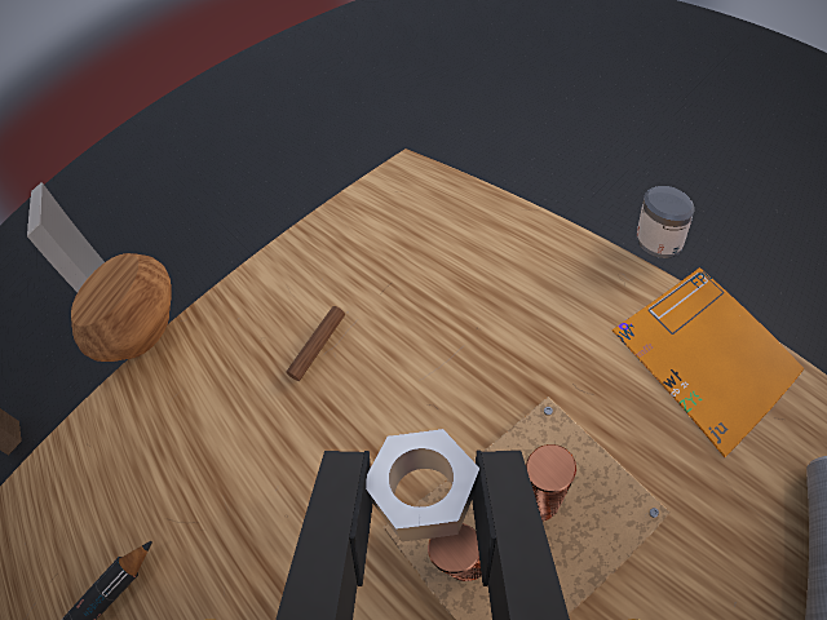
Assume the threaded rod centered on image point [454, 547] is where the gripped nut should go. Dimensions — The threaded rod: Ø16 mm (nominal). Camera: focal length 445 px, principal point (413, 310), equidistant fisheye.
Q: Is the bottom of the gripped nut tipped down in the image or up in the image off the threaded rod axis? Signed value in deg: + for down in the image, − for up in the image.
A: 5.6
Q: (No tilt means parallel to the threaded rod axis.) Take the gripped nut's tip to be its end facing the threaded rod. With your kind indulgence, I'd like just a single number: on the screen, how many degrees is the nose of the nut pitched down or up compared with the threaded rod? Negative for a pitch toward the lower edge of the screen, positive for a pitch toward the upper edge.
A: -5.6°
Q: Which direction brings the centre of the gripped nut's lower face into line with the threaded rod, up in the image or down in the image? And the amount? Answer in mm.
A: Down, 14.0 mm
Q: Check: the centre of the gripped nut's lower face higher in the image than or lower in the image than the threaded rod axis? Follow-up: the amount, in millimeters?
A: Higher, 14.0 mm
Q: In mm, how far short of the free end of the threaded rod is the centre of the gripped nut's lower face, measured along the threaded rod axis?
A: Can't tell exactly when looking along the axis: about 0 to 13 mm. A look from the side would help.
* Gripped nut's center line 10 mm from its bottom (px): (421, 482)
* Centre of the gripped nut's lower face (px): (424, 495)
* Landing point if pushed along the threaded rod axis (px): (429, 502)
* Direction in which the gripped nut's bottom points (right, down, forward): [0.08, 0.69, 0.72]
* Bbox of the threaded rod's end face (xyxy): [429, 523, 479, 571]
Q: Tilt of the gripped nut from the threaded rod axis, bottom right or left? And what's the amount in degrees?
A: Left, 6.2°
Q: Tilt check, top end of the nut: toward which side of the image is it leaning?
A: Right
